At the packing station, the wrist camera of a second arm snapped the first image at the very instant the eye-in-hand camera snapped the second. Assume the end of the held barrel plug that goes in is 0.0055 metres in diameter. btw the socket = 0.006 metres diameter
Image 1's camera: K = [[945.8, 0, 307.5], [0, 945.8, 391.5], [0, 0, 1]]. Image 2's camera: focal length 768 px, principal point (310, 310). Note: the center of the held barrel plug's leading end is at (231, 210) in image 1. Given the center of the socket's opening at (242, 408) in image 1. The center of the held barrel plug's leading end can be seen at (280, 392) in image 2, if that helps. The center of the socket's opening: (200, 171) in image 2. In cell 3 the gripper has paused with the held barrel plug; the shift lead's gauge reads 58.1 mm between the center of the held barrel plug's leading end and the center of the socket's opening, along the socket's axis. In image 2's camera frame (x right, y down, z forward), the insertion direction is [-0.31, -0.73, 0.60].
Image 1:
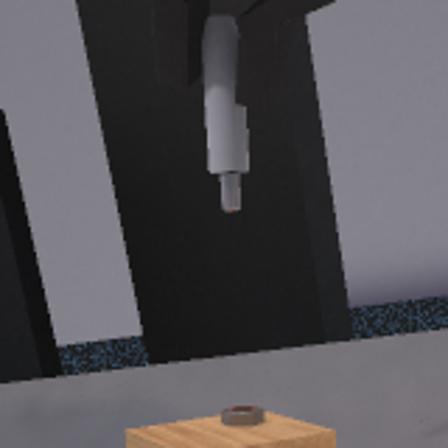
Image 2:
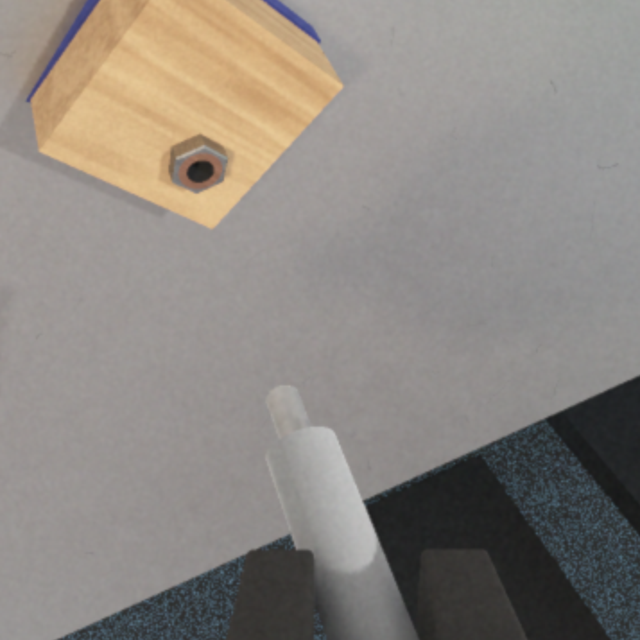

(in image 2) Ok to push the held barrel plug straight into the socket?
Yes. It's lined up and straight, so push it straight in.
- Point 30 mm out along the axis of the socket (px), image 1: (237, 308)
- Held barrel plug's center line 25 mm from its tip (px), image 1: (226, 121)
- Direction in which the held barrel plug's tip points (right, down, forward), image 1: [0.05, 0.99, 0.17]
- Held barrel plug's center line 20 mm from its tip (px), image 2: (319, 498)
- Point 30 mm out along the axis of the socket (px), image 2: (236, 271)
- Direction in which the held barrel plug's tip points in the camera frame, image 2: [-0.32, -0.73, 0.60]
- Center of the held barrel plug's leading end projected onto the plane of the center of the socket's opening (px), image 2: (200, 172)
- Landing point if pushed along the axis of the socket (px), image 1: (242, 408)
